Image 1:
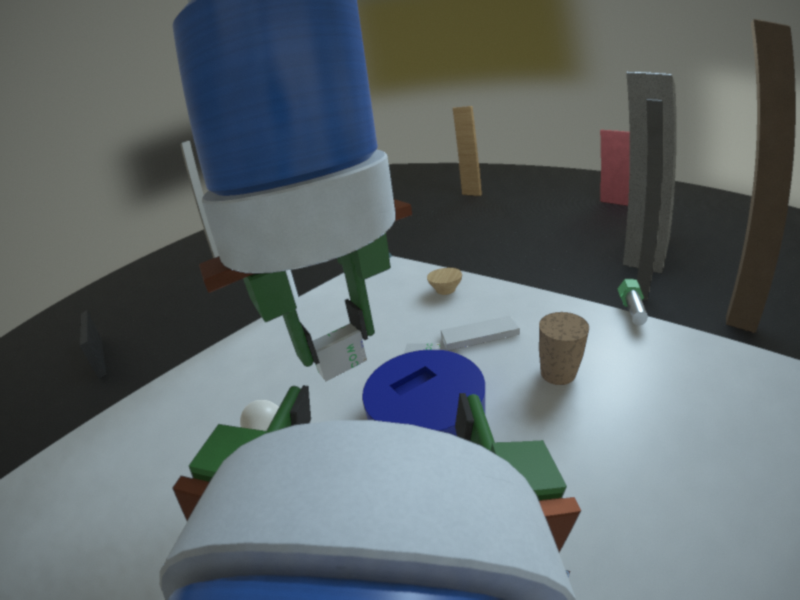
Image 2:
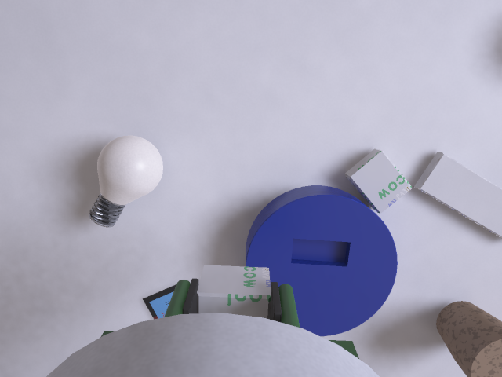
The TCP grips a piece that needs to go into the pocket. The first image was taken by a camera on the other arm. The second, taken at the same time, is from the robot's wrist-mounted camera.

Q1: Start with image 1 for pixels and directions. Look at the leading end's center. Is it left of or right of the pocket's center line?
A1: Left
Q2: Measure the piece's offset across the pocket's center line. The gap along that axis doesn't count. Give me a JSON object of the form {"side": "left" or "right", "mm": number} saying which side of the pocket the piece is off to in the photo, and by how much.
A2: {"side": "left", "mm": 39}
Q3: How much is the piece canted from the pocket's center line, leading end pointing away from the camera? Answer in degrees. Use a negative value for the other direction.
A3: 4
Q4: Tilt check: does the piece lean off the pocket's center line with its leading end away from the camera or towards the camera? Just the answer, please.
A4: Away
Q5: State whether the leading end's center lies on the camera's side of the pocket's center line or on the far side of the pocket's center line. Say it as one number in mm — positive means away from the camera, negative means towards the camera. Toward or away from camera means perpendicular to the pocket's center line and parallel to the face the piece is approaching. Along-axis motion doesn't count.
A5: -15
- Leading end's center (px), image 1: (342, 367)
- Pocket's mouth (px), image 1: (413, 380)
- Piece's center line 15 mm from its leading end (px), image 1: (336, 346)
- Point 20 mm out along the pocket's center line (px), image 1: (409, 355)
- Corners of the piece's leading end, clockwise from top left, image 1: (320, 372), (357, 353), (365, 361), (326, 381)
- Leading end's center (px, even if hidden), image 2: (236, 276)
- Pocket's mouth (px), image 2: (320, 252)
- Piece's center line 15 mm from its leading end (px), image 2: (234, 297)
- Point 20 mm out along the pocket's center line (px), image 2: (329, 270)
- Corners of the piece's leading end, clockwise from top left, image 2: (206, 265), (266, 268), (265, 287), (206, 284)
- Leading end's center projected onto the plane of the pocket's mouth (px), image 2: (238, 246)
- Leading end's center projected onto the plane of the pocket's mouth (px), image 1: (356, 409)
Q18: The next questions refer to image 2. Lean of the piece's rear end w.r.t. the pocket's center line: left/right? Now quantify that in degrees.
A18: 2 degrees left
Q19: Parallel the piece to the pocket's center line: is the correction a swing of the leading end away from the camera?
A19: Yes
